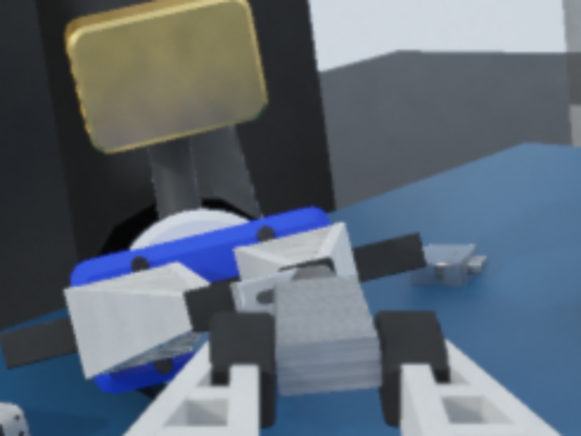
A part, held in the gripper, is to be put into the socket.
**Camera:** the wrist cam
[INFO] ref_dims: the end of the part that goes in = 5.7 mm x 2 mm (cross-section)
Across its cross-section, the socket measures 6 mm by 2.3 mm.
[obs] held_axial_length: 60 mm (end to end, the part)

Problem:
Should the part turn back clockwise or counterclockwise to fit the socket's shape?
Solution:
counterclockwise
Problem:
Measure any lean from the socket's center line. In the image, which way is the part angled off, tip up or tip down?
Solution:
Tip up
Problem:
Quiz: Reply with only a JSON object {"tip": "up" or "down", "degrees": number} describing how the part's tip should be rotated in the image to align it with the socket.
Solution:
{"tip": "down", "degrees": 12}
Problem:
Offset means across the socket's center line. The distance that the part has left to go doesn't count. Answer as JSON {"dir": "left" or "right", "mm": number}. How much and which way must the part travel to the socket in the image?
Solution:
{"dir": "left", "mm": 5.1}
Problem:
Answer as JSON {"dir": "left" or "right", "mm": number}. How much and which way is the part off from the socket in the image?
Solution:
{"dir": "right", "mm": 5.1}
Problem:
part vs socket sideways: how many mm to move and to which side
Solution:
5.1 mm, left
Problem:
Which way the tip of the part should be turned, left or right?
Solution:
It should be turned to the left.
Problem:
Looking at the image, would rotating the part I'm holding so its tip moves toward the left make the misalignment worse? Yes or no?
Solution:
No
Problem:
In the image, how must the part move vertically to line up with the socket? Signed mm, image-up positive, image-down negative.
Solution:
-3.6 mm
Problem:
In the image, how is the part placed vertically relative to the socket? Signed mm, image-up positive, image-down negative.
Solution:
+3.6 mm
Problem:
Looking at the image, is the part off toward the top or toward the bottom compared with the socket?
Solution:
It's off toward the top of the image.
